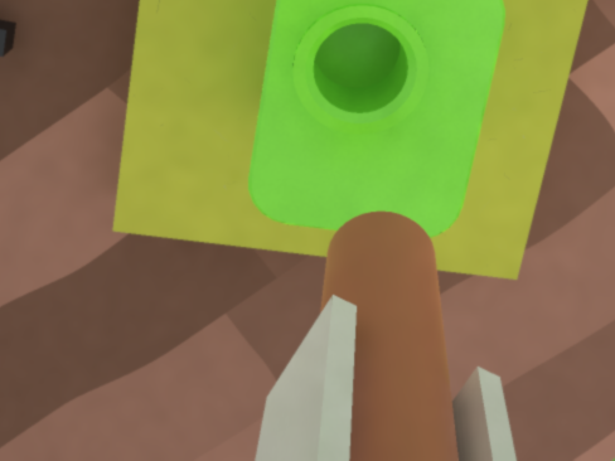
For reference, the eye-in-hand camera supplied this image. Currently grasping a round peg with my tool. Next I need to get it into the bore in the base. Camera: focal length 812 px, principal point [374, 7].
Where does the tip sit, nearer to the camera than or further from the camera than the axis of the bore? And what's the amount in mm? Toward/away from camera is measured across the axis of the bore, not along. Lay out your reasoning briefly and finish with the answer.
Tip at [381, 259], bore at [361, 71]
Gap along the axis ≈ 29.6 mm
Pushed straight in, it lands at [369, 182]
Its miss has a component of 110.2 px further from the camera
Scale that way ≈ 4.47 px/mm
Offset = 110.2 / 4.47 = 24.7 mm
Answer: Further, 24.7 mm

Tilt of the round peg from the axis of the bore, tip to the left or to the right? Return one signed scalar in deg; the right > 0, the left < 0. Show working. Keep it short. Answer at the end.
Tip at [381, 259]
30 mm back along its center line: [381, 380]
If it were straight, that would be at [399, 377]
The difference has a component of 18.7 px to the left
At about 7.13 px/mm, that's 18.7 / 7.13 = 2.6 mm
Its back end leans asin(2.6 / 30) = 5° that way, so its tip points to the right
Answer: 5

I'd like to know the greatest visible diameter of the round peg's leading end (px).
108 px

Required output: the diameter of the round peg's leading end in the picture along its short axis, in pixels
95 px

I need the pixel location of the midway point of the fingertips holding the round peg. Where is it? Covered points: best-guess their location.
[382, 382]

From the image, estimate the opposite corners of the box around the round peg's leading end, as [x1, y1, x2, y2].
[326, 211, 435, 306]

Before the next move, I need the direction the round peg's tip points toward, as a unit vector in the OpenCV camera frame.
[0.01, -0.27, 0.96]

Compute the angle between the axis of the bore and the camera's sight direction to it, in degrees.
20 degrees
